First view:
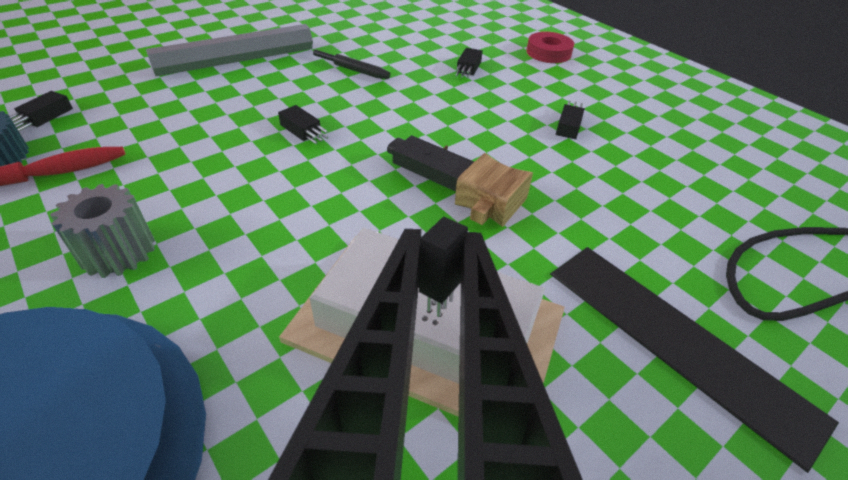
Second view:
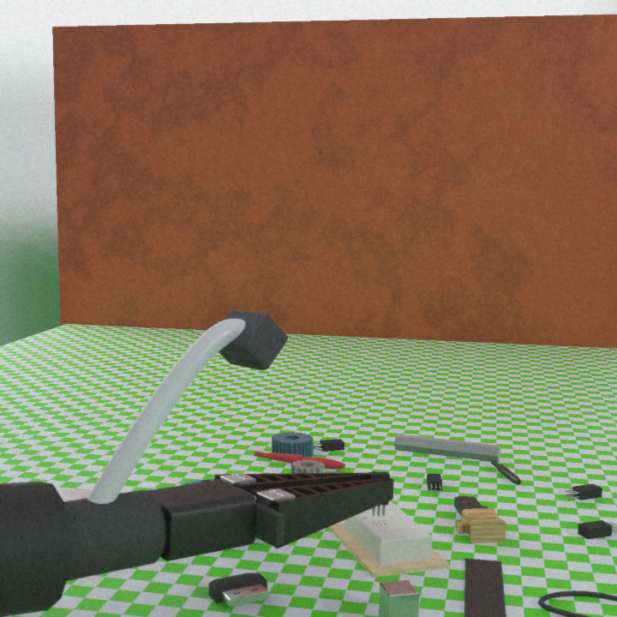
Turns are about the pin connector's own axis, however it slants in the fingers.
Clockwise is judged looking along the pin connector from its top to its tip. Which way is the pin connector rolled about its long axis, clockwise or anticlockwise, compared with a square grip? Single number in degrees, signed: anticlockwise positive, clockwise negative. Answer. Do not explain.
-31
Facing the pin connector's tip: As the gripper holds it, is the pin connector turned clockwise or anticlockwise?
anticlockwise
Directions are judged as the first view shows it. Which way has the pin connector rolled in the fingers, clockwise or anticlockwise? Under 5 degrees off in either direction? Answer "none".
clockwise
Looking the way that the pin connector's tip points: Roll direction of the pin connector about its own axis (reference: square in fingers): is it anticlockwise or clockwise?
clockwise
